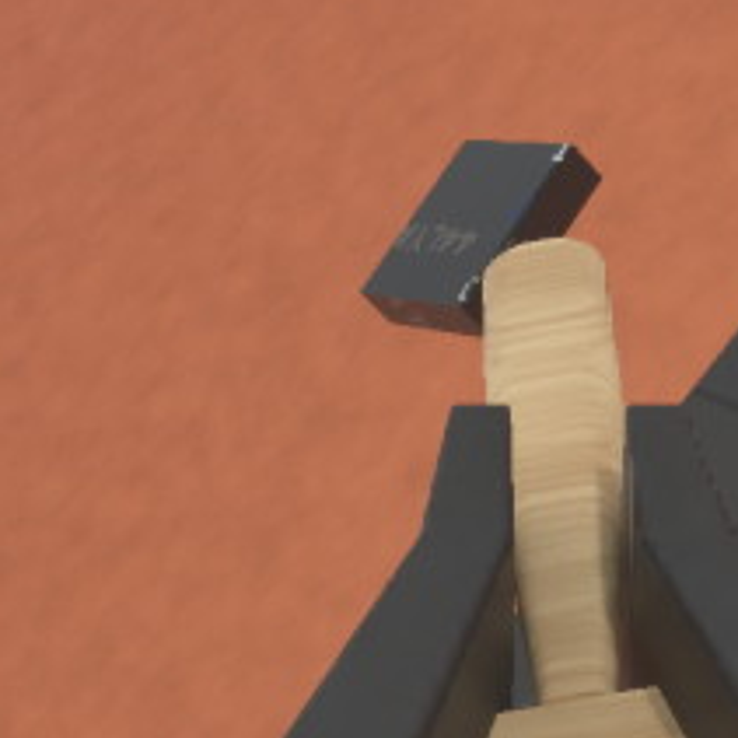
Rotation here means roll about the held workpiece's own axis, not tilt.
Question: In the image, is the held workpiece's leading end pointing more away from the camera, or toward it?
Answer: away

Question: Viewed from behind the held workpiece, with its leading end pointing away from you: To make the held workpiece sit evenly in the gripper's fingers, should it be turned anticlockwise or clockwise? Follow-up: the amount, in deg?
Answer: 12° clockwise

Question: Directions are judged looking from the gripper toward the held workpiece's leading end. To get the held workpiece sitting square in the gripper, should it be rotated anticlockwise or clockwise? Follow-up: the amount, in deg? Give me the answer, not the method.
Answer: 12° clockwise
